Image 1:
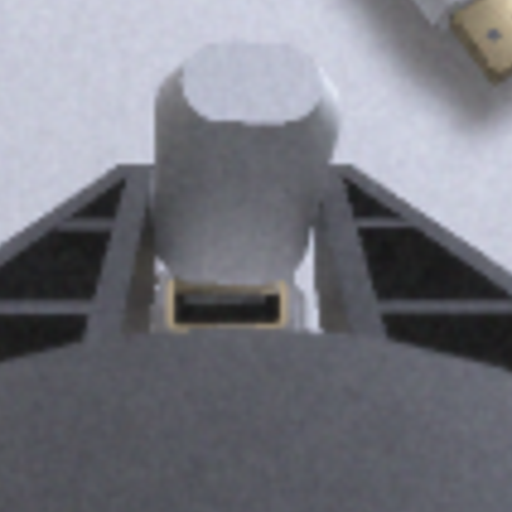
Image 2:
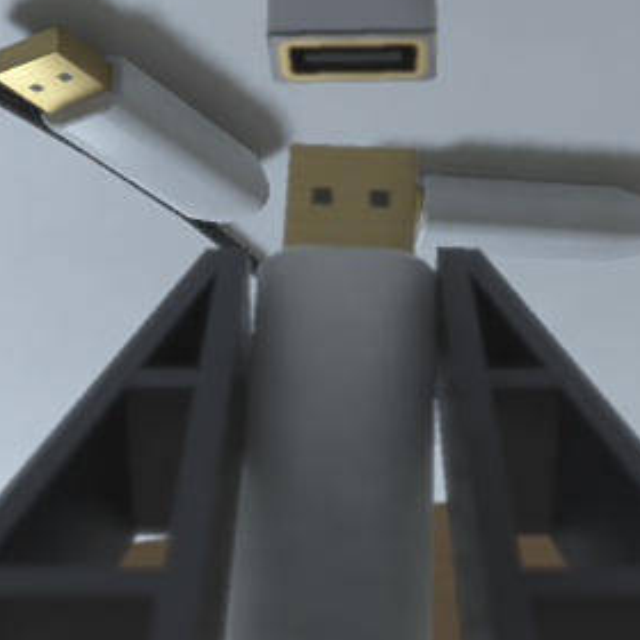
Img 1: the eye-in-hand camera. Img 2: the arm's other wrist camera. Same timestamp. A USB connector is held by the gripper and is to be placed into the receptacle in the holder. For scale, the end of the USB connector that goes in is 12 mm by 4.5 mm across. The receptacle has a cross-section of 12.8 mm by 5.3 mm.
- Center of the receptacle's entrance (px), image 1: (226, 303)
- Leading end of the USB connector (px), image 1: (226, 274)
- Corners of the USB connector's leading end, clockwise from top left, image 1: (173, 255), (278, 256), (279, 294), (172, 293)
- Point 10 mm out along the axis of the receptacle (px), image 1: (226, 277)
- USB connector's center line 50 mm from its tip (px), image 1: (250, 89)
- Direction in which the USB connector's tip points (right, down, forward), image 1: [-0.06, 0.35, 0.93]
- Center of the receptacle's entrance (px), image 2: (353, 59)
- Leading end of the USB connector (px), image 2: (353, 156)
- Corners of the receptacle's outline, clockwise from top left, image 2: (286, 45), (418, 42), (417, 72), (290, 74)
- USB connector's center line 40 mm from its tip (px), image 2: (331, 580)
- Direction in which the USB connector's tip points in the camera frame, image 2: [0.05, -0.87, 0.50]
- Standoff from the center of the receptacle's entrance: 1.1 cm
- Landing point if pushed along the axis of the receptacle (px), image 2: (353, 59)
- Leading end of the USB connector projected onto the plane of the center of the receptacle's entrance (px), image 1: (226, 303)
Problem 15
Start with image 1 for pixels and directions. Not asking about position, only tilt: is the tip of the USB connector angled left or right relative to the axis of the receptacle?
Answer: Left
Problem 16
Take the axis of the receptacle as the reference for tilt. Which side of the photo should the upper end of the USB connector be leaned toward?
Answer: The left.
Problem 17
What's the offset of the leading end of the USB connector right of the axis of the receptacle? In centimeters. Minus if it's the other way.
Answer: 0.0
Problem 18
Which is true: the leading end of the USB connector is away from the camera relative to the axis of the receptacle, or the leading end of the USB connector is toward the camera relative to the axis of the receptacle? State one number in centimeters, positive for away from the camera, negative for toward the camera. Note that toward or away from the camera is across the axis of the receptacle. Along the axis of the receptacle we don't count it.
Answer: 0.0
